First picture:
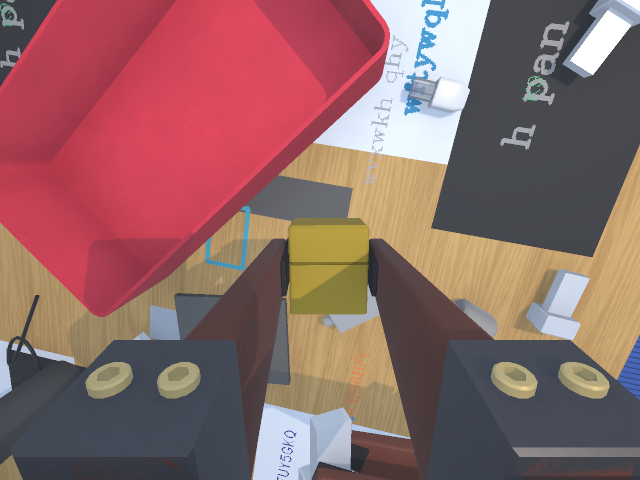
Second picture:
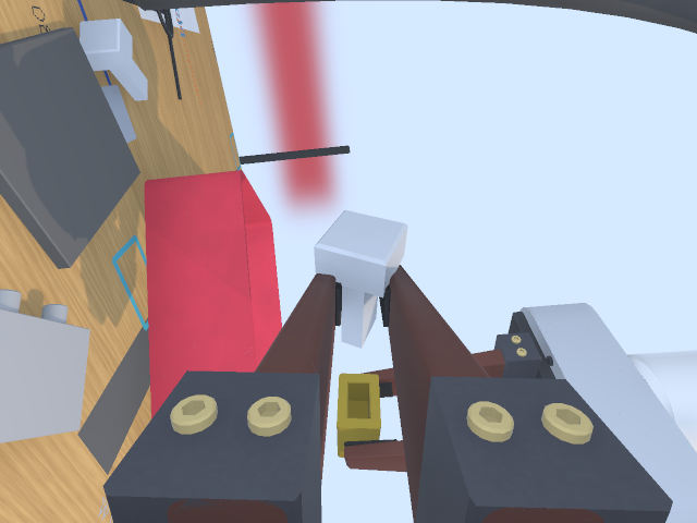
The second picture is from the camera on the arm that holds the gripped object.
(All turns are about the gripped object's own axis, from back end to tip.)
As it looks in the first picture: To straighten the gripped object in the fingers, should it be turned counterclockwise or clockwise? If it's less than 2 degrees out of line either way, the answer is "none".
clockwise

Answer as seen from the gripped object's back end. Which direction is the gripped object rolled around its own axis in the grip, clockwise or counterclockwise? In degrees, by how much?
22 degrees clockwise
